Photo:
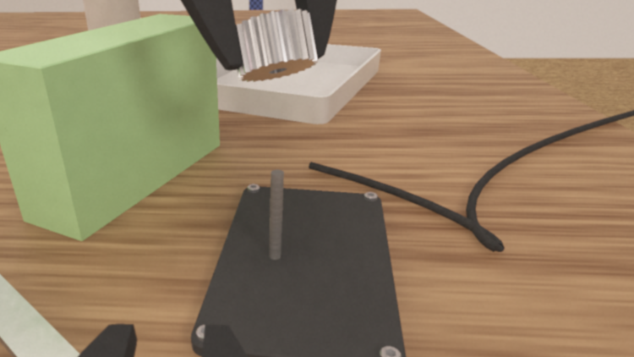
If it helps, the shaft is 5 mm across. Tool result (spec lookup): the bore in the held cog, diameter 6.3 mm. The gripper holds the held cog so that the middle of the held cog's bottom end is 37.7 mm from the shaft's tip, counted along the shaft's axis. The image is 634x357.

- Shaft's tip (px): x=277, y=172
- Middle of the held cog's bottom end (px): x=277, y=70
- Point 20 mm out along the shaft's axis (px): x=278, y=122
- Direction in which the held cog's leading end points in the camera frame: [0.19, 0.98, 0.10]
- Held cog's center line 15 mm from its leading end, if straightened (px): x=279, y=24
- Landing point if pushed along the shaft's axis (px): x=275, y=169
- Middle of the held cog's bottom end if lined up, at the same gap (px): x=280, y=72
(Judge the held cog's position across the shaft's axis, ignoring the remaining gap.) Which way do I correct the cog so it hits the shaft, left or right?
right
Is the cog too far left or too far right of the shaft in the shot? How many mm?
Left, 0.9 mm
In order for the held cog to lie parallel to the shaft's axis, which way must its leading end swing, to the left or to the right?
Left
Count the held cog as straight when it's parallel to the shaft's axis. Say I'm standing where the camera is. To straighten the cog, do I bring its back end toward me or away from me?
Toward
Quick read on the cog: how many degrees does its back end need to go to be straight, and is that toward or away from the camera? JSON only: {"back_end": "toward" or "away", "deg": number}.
{"back_end": "toward", "deg": 25}
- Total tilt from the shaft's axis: 28 deg
